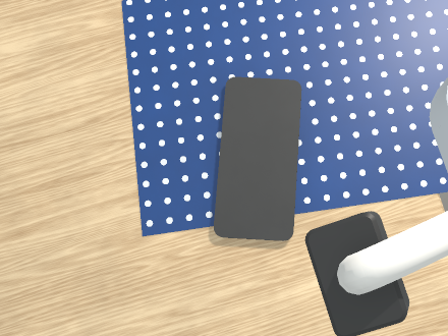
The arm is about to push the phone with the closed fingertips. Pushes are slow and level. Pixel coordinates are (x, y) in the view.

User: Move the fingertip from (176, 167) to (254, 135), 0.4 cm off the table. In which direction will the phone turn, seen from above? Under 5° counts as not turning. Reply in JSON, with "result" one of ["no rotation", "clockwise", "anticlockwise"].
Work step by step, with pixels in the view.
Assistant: In the view, it goes mostly right.
The center of mass is at (259, 157).
The push's line passes above the center of mass.
Pushing right, above the center of mass, turns it clockwise.
Answer: {"result": "clockwise"}
